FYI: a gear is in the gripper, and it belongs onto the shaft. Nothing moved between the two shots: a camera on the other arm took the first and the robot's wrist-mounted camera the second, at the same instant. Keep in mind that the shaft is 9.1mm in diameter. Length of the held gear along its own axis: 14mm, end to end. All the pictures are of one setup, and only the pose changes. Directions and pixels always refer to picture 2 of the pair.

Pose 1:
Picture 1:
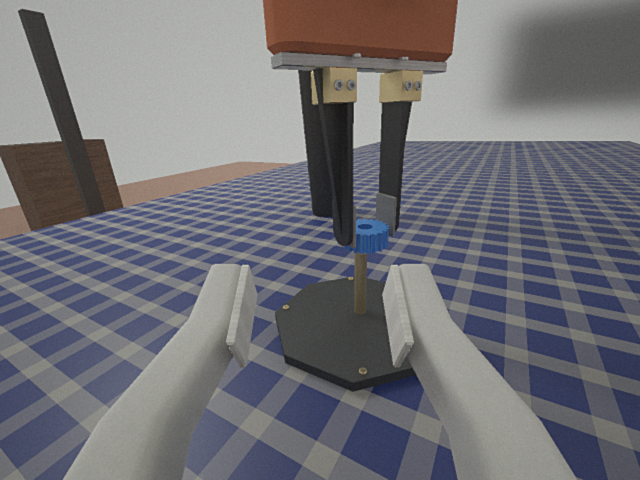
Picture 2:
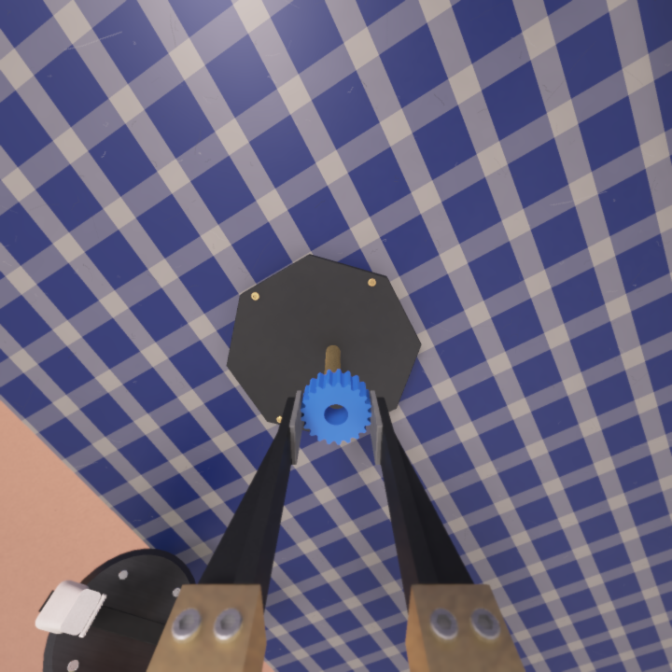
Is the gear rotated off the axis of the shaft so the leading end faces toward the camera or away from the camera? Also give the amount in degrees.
Toward, 1°

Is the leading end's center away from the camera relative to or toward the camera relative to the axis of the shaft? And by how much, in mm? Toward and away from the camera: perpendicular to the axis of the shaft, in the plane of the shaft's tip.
Away, 2.0 mm
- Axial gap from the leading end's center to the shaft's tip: 6.4 mm

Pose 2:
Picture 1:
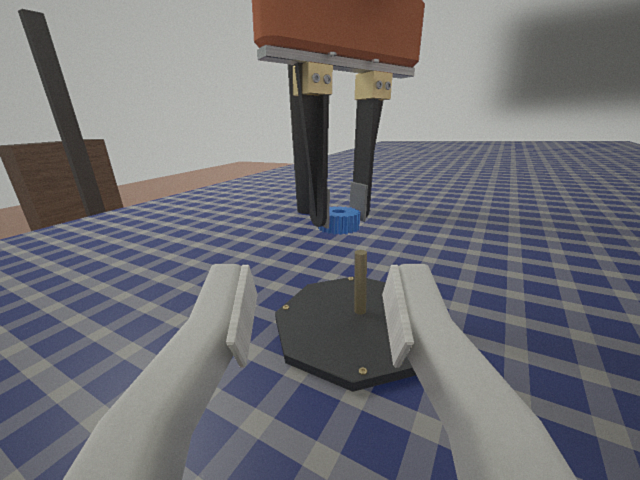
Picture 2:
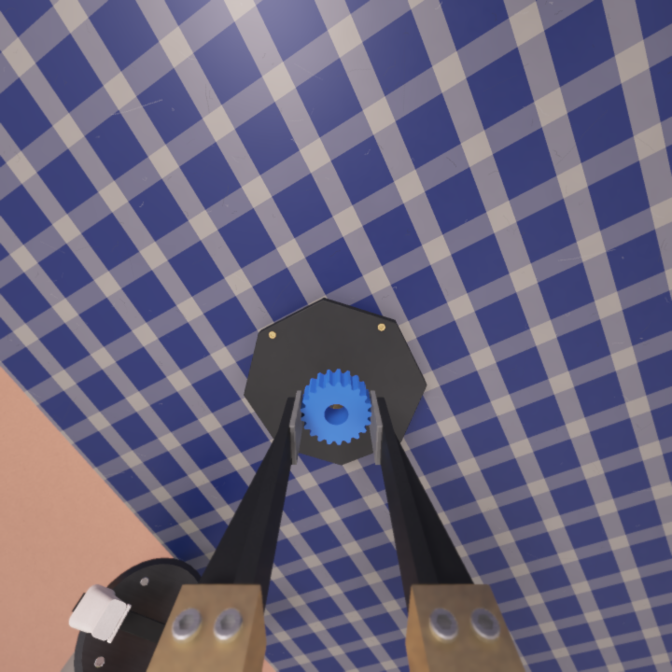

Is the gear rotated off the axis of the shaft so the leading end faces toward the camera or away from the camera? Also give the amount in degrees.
0°

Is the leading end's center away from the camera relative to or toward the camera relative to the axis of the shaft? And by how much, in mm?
Toward, 26.9 mm
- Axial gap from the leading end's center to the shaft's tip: 11.2 mm

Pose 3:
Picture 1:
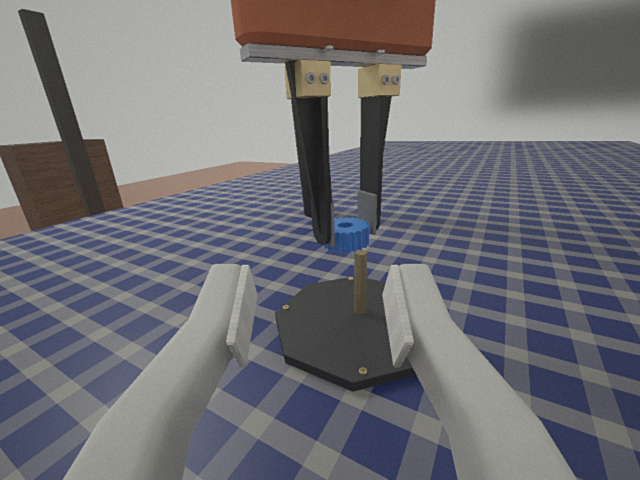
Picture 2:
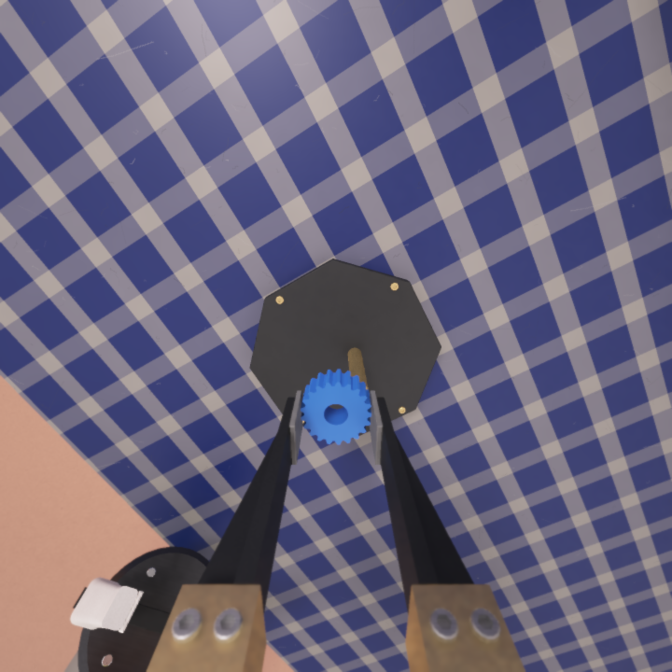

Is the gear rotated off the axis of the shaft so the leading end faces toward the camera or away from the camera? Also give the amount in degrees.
0°

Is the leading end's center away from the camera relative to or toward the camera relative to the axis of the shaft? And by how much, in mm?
Toward, 2.2 mm
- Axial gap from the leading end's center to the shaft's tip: 9.8 mm

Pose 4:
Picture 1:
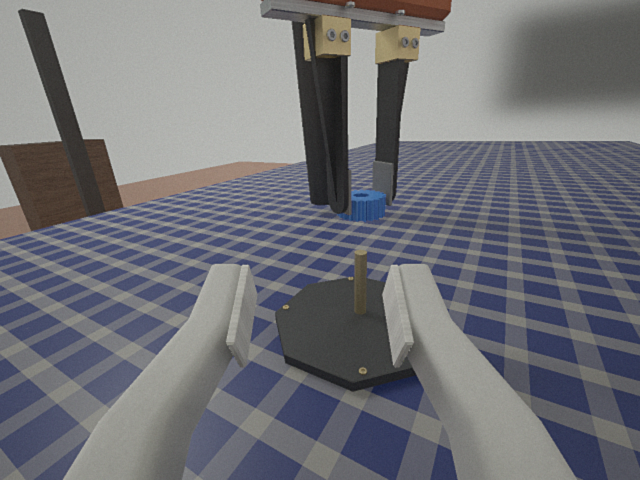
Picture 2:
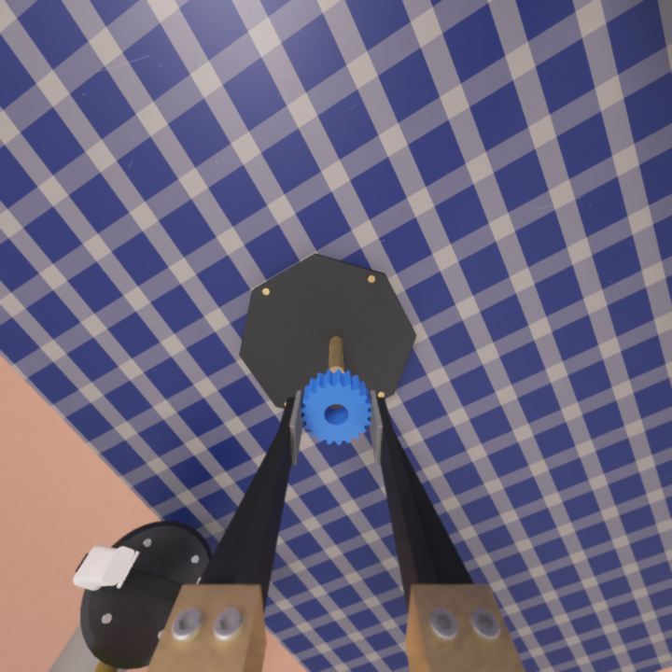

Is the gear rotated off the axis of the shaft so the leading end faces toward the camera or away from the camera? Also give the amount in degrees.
0°

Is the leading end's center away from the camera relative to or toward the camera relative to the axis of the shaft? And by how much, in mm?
0.0 mm
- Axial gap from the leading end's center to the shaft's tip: 28.9 mm
